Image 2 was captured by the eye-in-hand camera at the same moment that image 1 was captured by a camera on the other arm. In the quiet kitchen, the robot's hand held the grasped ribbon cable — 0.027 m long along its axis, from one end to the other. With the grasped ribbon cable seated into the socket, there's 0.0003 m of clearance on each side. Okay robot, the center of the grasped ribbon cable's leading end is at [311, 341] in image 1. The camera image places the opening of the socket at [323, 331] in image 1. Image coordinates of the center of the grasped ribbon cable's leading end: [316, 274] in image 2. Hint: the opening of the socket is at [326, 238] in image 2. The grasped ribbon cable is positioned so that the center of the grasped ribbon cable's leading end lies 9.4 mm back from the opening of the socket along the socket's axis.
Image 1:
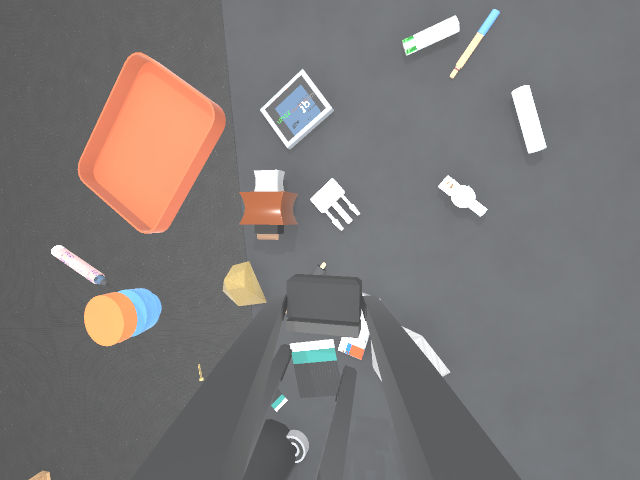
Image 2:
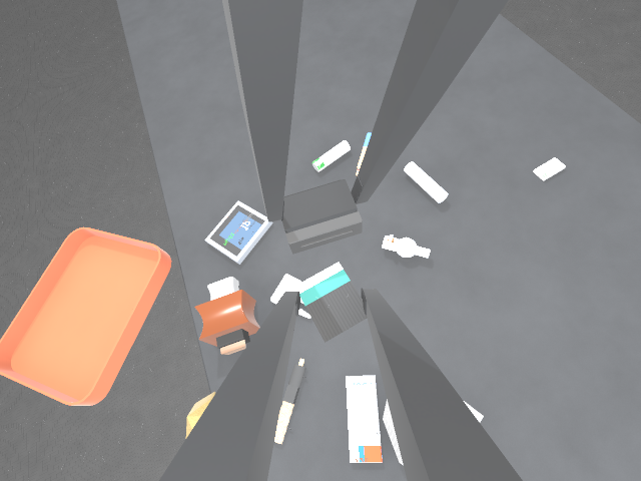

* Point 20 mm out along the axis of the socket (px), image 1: [323, 375]
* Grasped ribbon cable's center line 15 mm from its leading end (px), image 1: [316, 372]
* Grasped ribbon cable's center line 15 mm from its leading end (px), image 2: [334, 303]
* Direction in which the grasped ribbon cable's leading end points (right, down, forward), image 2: [-0.47, -0.76, 0.45]
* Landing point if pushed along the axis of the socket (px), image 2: [310, 255]
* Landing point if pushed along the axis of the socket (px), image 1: [311, 321]
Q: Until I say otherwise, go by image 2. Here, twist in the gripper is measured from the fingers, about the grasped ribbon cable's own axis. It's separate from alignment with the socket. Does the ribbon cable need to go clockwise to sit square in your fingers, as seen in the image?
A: Yes
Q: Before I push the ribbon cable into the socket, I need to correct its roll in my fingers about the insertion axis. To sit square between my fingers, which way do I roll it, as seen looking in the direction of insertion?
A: Clockwise
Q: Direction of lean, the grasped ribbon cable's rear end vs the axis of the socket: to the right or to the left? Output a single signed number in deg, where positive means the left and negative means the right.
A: -12
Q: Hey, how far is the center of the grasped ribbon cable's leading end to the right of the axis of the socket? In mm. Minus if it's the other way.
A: -8.7
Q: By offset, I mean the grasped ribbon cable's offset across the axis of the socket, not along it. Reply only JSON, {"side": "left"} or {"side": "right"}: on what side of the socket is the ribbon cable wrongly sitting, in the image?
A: {"side": "left"}
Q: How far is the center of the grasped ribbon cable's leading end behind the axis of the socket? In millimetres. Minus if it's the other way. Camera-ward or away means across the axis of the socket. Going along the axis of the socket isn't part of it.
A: 10.6
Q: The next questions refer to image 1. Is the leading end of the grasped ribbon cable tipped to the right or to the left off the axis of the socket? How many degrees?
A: 11° left
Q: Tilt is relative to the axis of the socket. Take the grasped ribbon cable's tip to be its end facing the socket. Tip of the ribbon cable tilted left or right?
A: Left
